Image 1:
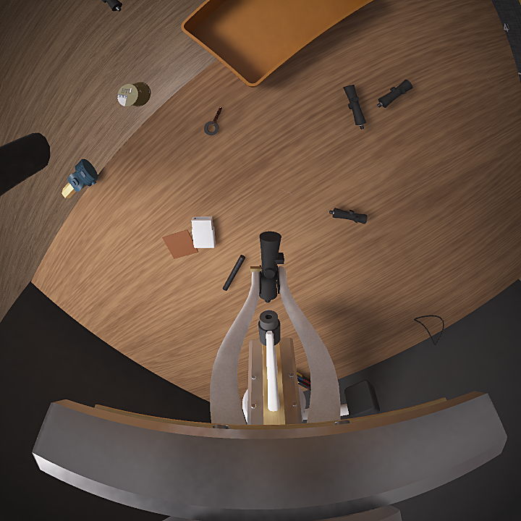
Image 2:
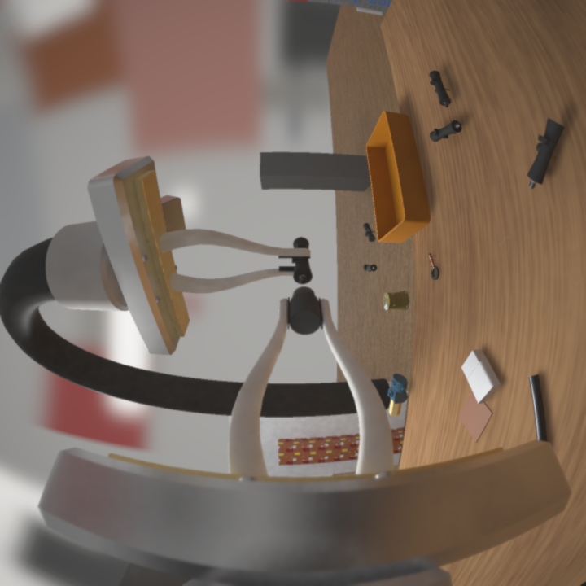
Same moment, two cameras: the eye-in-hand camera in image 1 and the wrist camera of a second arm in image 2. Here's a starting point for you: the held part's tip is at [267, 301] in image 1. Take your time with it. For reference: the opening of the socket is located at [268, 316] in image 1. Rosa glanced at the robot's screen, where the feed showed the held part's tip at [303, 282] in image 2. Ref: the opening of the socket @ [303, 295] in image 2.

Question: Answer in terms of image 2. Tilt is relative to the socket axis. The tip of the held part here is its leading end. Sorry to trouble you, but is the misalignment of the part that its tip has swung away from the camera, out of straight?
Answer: Yes
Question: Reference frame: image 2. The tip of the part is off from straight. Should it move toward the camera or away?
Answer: toward
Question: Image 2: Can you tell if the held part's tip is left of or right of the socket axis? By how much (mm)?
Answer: right, 0.1 mm
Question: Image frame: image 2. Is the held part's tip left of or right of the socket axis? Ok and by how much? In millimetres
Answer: right, 0.1 mm
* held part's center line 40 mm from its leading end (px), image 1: [269, 248]
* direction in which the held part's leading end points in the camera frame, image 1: [-0.02, 0.83, 0.55]
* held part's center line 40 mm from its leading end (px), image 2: [301, 249]
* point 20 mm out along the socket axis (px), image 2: [302, 277]
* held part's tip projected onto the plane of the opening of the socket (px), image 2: [303, 296]
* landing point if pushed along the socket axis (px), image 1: [268, 316]
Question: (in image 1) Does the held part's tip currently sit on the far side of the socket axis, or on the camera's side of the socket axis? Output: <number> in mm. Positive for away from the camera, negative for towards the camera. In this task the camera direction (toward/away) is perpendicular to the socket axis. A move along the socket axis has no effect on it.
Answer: +0.1
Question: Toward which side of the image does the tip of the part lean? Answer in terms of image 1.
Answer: Left
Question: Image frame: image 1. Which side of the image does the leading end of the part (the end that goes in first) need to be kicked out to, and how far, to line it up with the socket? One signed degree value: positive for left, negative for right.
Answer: -5°
